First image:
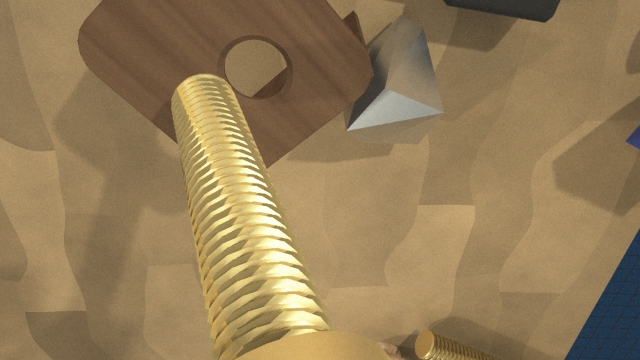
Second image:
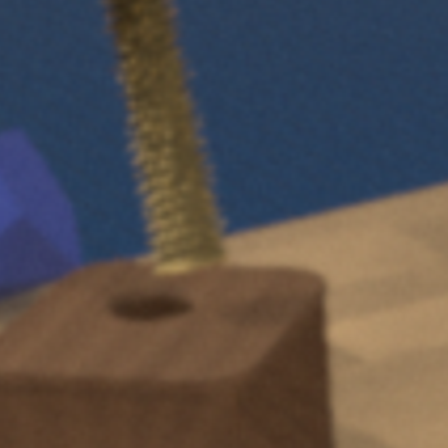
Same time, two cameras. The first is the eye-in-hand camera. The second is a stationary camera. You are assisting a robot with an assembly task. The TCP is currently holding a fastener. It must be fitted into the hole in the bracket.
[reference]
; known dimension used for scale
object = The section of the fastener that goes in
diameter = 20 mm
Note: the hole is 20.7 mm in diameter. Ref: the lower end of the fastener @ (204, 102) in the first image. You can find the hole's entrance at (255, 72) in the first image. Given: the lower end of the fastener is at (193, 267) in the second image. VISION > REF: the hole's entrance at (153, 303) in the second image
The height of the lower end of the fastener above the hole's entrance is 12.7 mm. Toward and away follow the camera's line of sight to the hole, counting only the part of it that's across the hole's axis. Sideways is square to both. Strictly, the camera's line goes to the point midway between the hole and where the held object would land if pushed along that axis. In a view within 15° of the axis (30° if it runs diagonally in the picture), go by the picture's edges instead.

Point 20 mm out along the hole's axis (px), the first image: (249, 99)
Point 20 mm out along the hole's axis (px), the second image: (147, 228)
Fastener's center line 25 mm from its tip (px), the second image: (173, 169)
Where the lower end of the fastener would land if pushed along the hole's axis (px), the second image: (197, 314)
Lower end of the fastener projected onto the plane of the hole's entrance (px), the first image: (210, 85)
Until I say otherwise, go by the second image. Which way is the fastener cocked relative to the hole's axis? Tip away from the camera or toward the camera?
Toward
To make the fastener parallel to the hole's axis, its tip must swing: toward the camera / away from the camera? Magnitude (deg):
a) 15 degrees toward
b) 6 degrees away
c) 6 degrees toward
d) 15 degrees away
d
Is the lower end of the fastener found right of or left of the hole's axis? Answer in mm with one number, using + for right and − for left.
10.5
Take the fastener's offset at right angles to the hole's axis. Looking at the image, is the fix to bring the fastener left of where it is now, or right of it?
The fix is to bring it left.
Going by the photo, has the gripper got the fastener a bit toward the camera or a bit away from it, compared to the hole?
A bit toward the camera, 11.4 mm.
